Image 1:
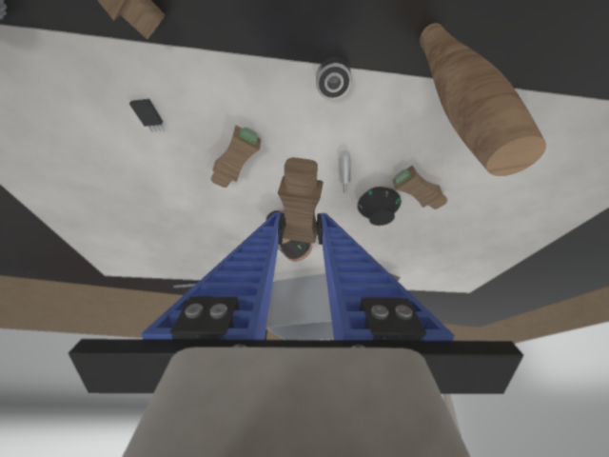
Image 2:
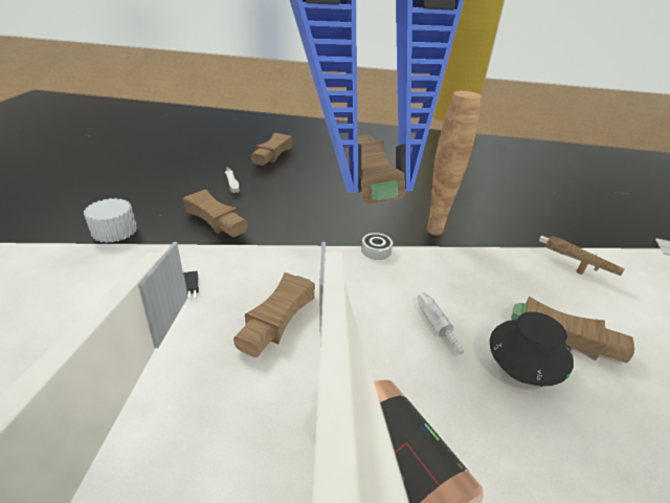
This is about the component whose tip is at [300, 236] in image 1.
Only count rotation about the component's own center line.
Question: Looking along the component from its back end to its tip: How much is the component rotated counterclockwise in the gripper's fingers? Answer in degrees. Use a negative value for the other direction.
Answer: -10
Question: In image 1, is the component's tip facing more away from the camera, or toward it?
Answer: away
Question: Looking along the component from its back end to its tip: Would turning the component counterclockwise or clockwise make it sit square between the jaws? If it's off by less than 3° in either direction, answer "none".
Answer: counterclockwise
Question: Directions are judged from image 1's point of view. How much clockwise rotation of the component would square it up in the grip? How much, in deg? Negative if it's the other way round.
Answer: -10
